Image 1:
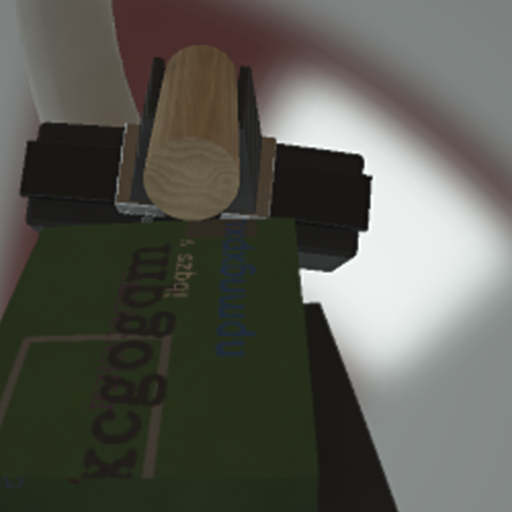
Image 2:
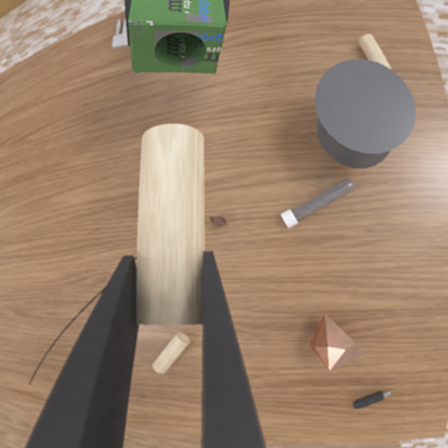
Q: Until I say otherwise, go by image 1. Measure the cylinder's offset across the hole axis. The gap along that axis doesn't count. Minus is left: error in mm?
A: -2.2 mm
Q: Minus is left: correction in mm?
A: 2.2 mm
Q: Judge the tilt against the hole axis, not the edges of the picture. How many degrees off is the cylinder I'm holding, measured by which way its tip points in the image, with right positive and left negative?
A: 2°
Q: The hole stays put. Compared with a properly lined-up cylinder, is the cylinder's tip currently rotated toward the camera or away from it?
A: The tip is rotated 3° away from the camera.
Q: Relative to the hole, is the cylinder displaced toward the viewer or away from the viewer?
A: Away from the viewer
